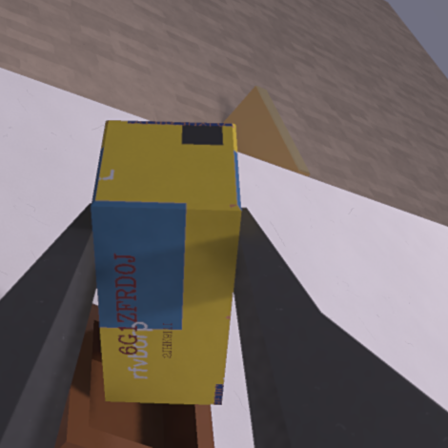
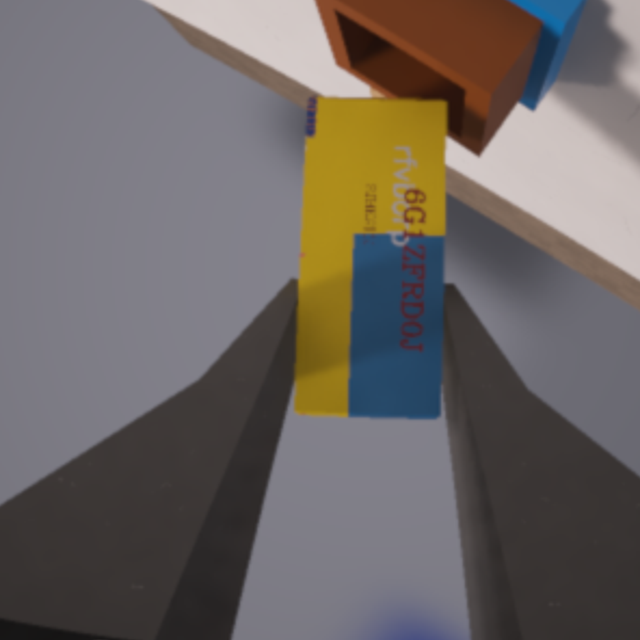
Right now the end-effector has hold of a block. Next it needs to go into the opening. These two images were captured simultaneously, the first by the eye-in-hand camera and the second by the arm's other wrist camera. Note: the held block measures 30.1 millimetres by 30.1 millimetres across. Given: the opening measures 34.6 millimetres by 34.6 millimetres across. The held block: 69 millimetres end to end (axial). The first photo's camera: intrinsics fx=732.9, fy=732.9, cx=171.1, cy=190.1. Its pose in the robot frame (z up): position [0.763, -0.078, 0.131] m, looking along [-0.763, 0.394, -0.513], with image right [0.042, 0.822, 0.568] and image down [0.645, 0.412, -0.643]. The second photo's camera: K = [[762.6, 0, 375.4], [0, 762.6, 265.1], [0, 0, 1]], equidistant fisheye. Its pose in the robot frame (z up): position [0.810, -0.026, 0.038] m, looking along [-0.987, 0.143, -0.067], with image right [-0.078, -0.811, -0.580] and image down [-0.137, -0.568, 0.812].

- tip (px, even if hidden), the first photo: [165, 357]
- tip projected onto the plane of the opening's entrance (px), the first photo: [144, 377]
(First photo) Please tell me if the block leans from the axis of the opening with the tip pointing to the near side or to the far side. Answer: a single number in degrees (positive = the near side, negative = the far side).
-22
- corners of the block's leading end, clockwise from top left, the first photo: [118, 316], [216, 319], [218, 404], [109, 400]
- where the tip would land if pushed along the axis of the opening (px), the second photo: [403, 83]
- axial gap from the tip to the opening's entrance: 10.7 mm
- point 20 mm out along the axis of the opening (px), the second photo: [352, 144]
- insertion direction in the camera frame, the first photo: [-0.57, 0.64, 0.51]
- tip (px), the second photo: [377, 118]
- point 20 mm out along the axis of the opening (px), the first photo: [186, 351]
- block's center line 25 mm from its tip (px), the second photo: [374, 221]
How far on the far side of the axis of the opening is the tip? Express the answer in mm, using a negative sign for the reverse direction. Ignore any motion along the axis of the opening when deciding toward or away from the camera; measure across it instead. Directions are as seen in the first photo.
2.8
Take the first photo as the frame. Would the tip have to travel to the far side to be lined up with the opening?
no
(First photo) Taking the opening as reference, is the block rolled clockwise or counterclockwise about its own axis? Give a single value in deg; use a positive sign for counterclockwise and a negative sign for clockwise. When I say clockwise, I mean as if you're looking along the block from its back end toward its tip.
-4
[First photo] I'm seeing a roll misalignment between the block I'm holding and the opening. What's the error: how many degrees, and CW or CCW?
4° CW
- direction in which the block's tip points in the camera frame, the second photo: [0.03, -0.99, 0.13]
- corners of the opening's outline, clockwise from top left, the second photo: [333, 8], [466, 89], [461, 138], [350, 68]
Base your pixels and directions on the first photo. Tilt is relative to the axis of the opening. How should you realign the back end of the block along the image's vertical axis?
Tilt it down
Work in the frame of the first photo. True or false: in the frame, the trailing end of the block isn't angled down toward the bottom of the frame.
True
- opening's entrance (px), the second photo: [402, 77]
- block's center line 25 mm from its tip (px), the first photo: [166, 296]
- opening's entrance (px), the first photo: [145, 389]
